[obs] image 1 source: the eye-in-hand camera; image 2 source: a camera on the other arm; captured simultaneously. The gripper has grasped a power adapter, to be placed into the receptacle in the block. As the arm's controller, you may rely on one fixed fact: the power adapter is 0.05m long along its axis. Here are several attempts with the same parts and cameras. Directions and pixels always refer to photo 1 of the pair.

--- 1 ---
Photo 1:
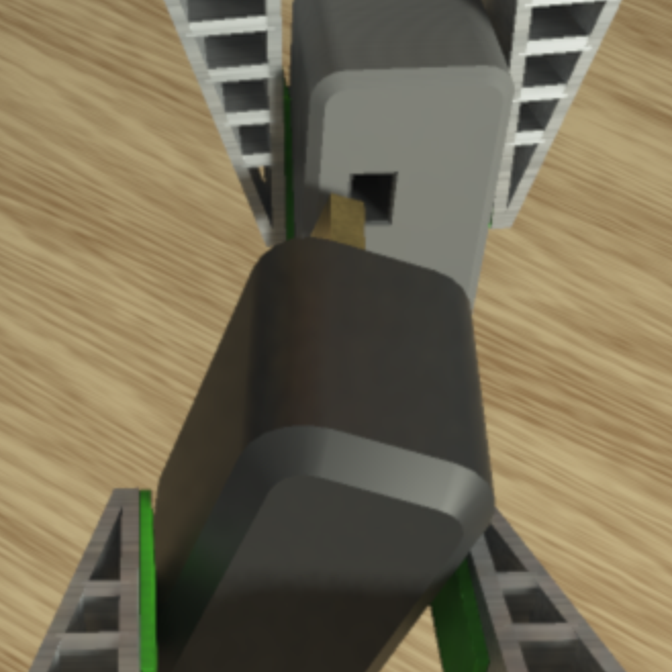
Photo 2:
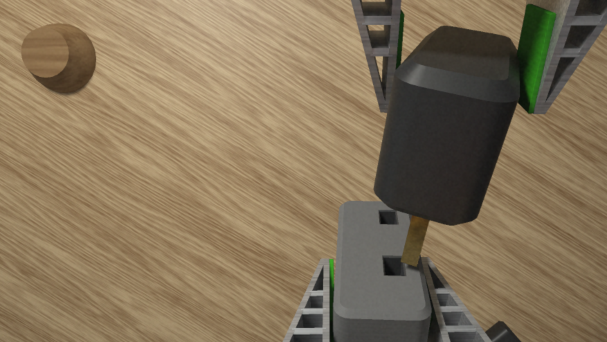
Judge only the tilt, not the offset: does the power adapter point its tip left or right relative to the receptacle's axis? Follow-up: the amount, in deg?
right, 6°
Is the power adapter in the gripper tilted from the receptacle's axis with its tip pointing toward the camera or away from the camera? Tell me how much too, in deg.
away, 3°
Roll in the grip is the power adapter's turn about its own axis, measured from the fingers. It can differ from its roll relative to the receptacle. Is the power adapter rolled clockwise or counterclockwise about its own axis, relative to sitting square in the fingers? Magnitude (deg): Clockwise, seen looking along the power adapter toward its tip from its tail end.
clockwise, 18°
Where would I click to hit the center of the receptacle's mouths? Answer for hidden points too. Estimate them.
[363, 270]
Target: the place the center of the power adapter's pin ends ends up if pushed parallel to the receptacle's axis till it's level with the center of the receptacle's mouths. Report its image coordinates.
[302, 273]

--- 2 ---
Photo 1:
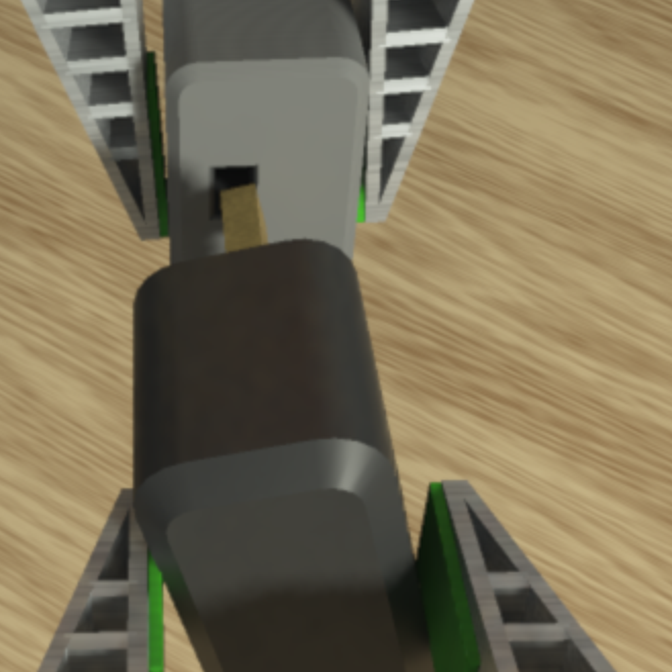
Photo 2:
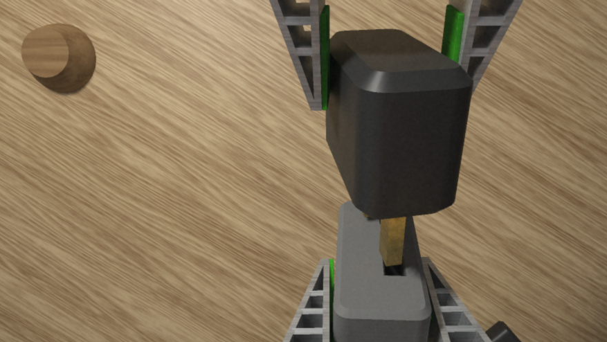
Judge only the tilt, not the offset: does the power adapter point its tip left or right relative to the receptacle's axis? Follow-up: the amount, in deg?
0°
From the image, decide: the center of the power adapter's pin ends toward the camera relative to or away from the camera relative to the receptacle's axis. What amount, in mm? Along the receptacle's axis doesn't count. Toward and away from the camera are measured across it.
away, 0.9 mm
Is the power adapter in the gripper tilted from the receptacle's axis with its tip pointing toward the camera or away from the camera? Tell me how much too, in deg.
0°
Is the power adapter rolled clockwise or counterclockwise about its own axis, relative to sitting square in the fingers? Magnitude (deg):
counterclockwise, 13°
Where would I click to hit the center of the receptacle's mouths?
[232, 264]
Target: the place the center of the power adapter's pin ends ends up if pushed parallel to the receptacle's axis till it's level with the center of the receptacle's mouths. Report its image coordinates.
[261, 267]
